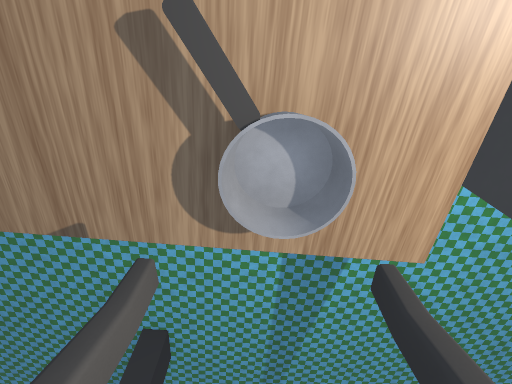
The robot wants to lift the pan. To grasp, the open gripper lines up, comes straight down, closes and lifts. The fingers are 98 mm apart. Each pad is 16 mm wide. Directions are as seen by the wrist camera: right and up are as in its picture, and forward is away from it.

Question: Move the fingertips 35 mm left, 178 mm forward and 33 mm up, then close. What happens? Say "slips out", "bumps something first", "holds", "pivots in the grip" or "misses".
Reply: pivots in the grip
